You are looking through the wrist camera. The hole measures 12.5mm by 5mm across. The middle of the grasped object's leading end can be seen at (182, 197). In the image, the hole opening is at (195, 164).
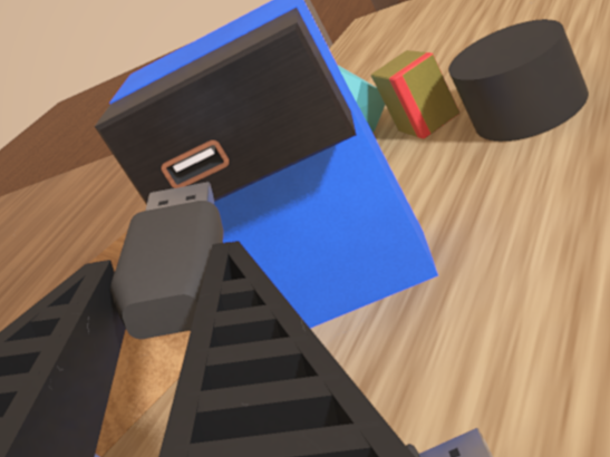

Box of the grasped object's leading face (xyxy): [149, 181, 214, 212]
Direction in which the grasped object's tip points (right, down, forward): [-0.04, -0.35, 0.94]
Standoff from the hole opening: 17 mm
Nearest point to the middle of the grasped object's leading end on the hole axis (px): (183, 201)
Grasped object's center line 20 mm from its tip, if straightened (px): (164, 252)
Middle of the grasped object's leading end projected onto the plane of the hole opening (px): (193, 161)
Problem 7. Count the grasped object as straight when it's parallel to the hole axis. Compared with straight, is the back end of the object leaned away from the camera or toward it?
Toward the camera
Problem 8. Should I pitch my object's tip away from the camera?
No.
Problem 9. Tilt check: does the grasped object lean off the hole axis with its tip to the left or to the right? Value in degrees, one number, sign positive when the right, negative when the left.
-4
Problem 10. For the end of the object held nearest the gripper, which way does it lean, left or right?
right
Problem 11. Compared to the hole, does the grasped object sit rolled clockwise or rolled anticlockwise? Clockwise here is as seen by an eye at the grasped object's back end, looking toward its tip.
Clockwise
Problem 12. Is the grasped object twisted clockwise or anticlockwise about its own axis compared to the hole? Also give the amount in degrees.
17° clockwise
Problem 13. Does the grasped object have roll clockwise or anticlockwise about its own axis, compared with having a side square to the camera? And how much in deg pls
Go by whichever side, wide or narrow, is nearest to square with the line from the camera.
22° anticlockwise
